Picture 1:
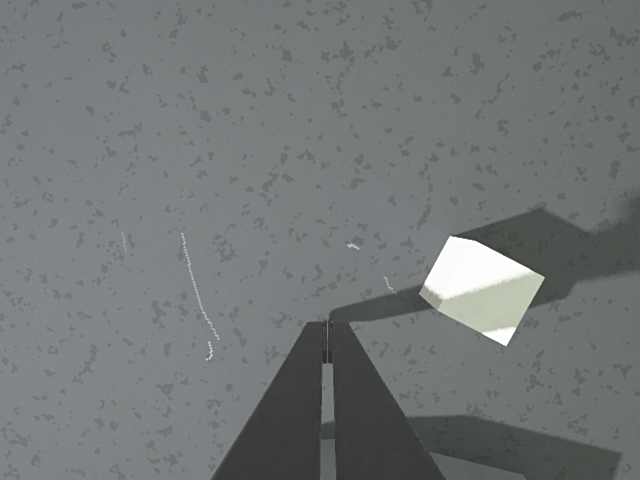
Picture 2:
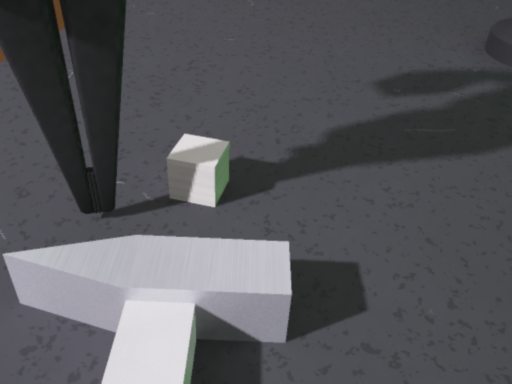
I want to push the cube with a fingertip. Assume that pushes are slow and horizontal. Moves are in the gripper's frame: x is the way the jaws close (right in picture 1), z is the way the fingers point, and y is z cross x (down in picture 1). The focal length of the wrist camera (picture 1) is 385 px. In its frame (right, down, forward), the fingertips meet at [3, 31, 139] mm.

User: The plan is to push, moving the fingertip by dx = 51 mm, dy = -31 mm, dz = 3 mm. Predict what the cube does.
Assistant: It slides, and turns clockwise by about 25° (seen from above).
